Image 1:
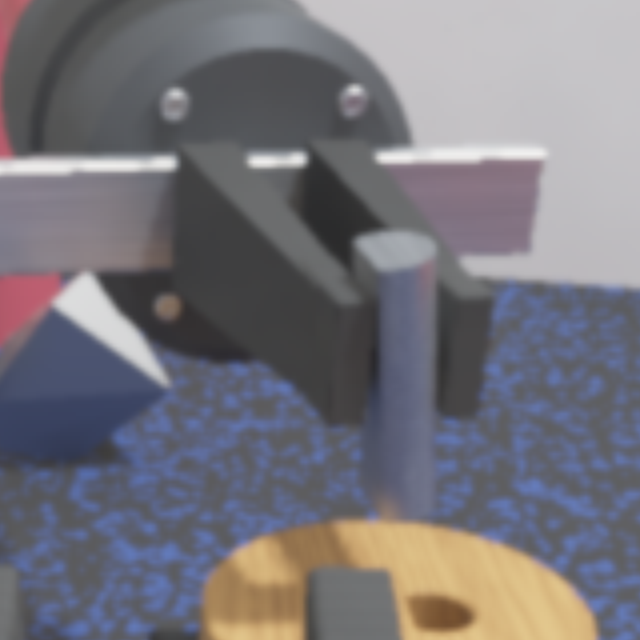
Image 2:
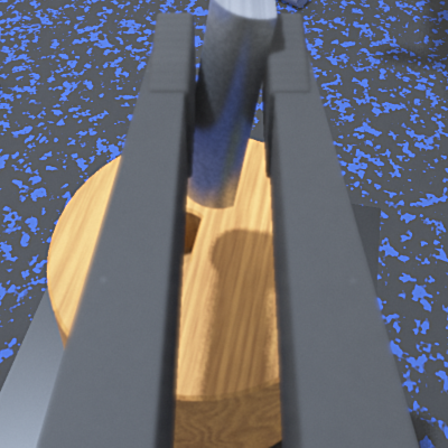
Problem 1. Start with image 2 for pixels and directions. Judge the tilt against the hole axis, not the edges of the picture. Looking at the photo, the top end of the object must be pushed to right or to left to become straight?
left

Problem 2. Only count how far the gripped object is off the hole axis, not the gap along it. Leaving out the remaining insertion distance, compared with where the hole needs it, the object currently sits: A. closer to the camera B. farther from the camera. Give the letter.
A

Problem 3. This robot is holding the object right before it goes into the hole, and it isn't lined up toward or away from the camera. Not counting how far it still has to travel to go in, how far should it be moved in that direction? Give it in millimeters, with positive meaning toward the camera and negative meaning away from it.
-2.7 mm

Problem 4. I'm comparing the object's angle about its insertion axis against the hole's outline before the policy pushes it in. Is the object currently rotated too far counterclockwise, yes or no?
Yes.

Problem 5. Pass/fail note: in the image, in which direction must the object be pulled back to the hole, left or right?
Left

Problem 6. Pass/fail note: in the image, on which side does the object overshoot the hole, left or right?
Right

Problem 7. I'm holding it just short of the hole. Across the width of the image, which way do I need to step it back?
To the left.

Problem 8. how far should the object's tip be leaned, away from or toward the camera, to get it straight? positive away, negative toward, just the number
+4°
